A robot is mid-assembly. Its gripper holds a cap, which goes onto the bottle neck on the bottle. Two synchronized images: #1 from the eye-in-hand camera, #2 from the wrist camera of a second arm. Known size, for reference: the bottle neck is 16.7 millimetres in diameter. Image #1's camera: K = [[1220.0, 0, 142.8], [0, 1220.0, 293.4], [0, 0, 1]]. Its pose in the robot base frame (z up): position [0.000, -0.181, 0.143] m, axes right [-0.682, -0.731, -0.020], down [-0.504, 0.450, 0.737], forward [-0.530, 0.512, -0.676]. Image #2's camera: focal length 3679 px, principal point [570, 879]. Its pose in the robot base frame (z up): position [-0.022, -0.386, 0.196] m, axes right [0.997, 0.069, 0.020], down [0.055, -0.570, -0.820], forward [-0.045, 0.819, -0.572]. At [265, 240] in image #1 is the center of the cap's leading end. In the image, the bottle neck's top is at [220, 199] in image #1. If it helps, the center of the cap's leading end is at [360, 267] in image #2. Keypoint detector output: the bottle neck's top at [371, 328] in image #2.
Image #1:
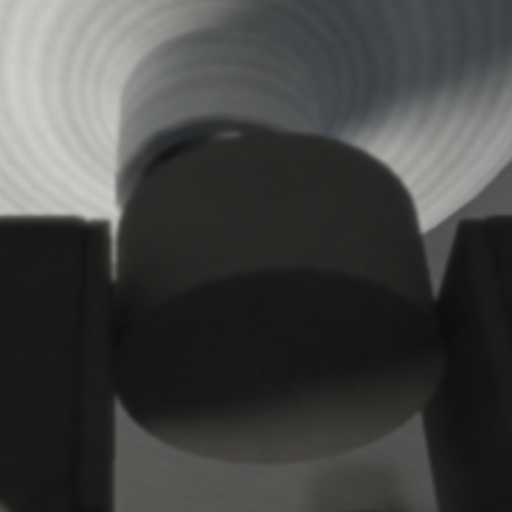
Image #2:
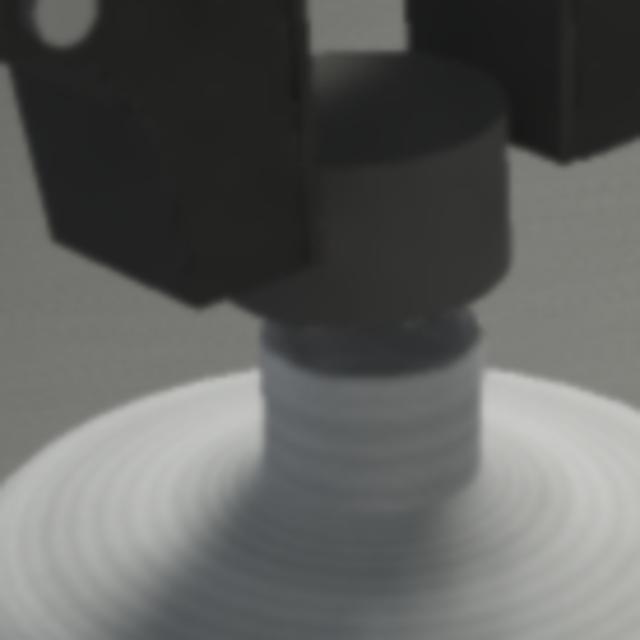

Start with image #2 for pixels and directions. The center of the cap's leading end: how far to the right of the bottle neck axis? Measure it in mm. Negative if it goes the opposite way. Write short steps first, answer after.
Leading end at [360, 267], bottle neck at [371, 328]
Gap along the axis ≈ 6.9 mm
Pushed straight on, it lands at [361, 351]
Its miss has a component of 10.0 px to the left
Scale that way ≈ 13.55 px/mm
Offset = 10.0 / 13.55 = 0.7 mm
Answer: -0.7
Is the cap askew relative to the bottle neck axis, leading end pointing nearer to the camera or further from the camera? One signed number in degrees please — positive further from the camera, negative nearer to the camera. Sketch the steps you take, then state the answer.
If it were straight, the cap would be seen about 65° from end-on
It's seen about 66° from end-on
Its rear end leans 66 - 65 = 1° further from the camera, so its leading end points nearer to the camera
Answer: -1
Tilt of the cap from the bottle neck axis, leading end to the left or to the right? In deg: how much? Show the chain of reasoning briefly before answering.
Leading end at [360, 267]
10 mm back along its center line: [352, 137]
If it were straight, that would be at [358, 138]
The difference has a component of 6.3 px to the left
At about 14.13 px/mm, that's 6.3 / 14.13 = 0.4 mm
Its rear end leans asin(0.4 / 10) = 2° that way, so its leading end points to the right
Answer: Right, 2°
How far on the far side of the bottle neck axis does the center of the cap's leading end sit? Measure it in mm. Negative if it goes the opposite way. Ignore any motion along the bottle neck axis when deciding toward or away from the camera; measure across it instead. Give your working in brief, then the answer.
Image #2: leading end at [360, 267], bottle neck at [371, 328]
Image #1: leading end at [265, 240], bottle neck at [220, 199]
Let g be the gap along the axis, d the offset away from image #2's camera, and s the offset to the right in image #2
s ≈ -0.7 mm
In image #2 it looks 4.5 mm out along the axis: 0.9 g + 0.44 d = 4.5
In image #1 it looks 3.2 mm across the axis (right is positive): -0.7 d - 0.72 s = 3.2
Solving: g = 6.9 mm, d = -3.9 mm
Answer: -3.9
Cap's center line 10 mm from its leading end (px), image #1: [274, 348]
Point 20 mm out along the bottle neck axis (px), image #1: [227, 402]
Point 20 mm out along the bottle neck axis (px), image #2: [368, 76]
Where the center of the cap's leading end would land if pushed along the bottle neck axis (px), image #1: [261, 177]
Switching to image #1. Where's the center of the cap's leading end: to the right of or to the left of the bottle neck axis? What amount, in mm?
Right, 3.2 mm
